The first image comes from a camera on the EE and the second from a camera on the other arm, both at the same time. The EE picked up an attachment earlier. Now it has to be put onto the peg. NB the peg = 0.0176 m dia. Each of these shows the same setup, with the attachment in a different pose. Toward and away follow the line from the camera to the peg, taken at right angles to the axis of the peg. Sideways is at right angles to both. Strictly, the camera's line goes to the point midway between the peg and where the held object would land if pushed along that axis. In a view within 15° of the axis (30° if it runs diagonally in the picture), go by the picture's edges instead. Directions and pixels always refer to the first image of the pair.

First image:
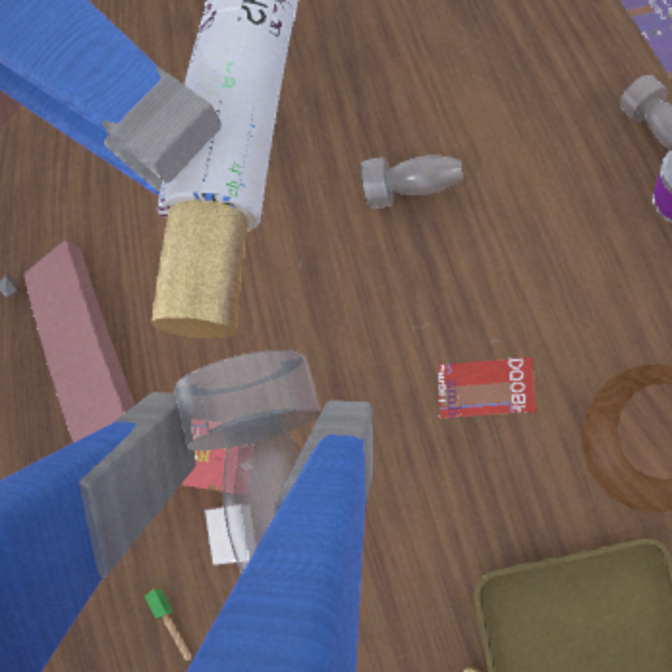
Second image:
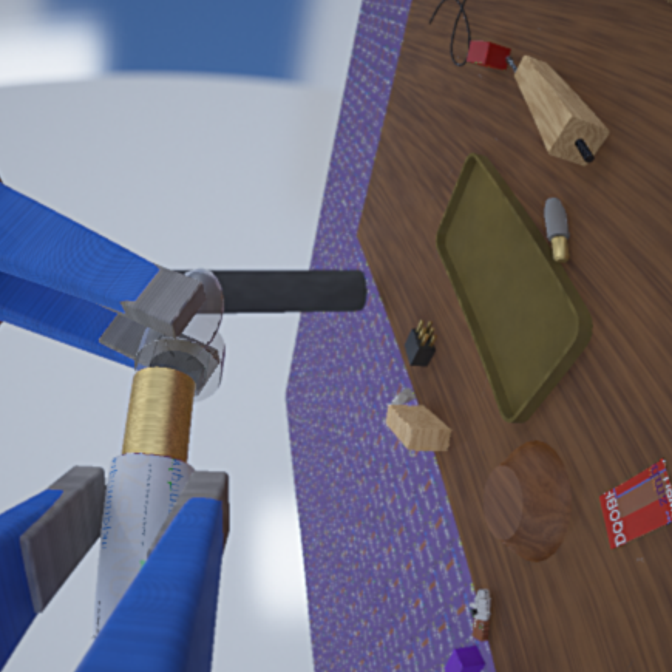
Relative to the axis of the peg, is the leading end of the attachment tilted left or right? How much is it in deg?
Left, 18 degrees

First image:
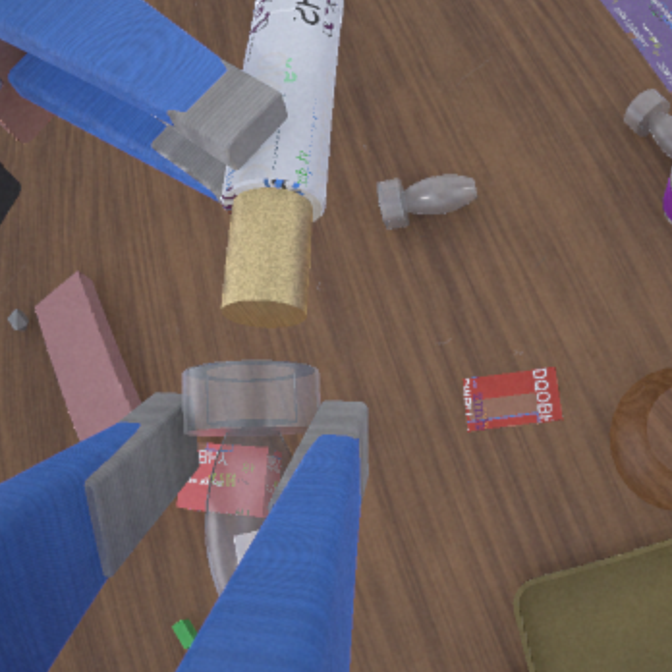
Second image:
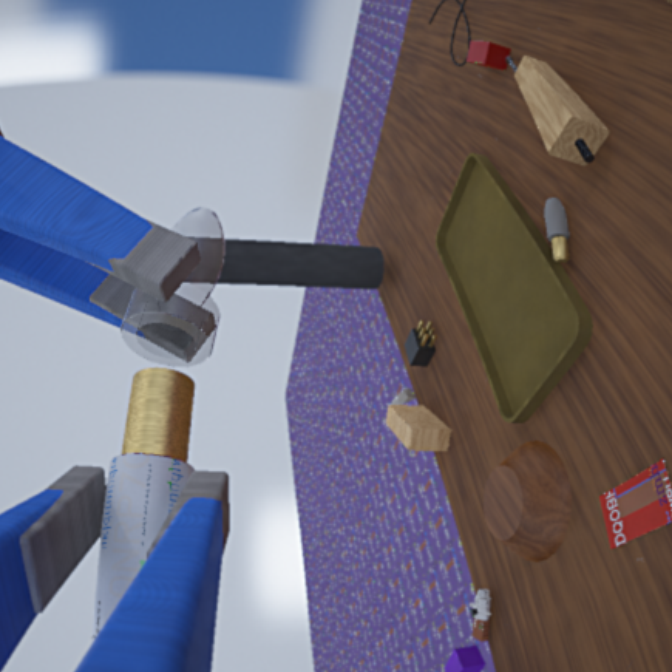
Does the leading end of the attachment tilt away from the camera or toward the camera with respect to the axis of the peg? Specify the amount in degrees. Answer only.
Toward, 4 degrees
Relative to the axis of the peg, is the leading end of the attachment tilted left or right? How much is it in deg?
Left, 5 degrees
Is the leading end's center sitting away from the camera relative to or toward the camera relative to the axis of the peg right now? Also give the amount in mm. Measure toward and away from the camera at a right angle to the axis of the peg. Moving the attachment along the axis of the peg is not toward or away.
0 mm

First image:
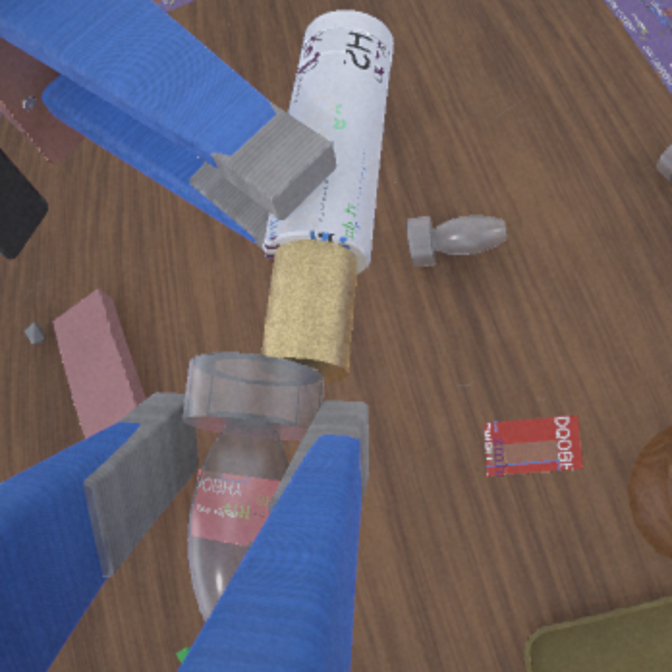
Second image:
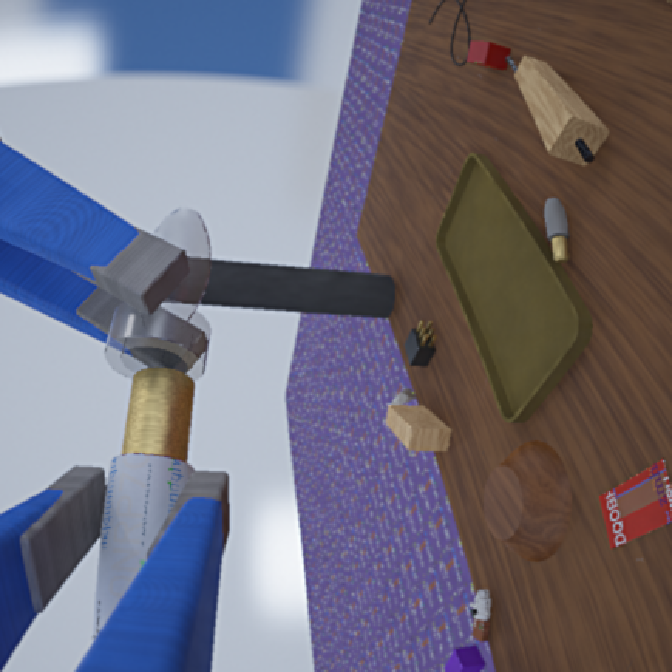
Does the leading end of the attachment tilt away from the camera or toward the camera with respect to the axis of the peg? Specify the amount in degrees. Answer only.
Toward, 2 degrees
